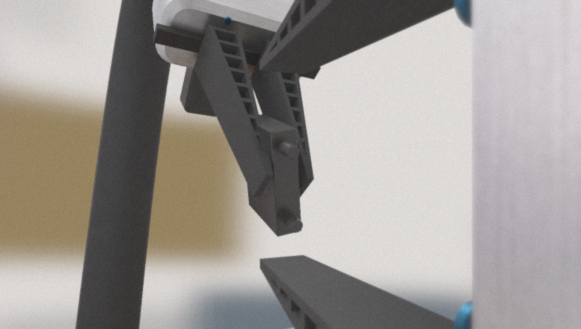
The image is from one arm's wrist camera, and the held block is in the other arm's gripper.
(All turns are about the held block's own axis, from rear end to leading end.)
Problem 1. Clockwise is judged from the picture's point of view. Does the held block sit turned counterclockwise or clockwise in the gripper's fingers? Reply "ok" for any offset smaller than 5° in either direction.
counterclockwise
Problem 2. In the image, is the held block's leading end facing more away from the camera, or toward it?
toward
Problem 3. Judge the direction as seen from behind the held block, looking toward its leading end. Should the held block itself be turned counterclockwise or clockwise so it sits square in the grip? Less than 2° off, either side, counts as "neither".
counterclockwise
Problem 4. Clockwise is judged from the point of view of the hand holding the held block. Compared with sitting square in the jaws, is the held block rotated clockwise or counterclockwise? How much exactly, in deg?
16° clockwise
